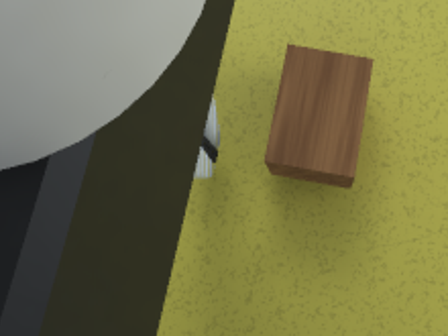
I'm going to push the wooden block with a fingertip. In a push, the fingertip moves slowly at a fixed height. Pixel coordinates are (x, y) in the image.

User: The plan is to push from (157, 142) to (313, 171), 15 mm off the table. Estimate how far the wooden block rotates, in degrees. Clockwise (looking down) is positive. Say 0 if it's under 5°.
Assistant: -37
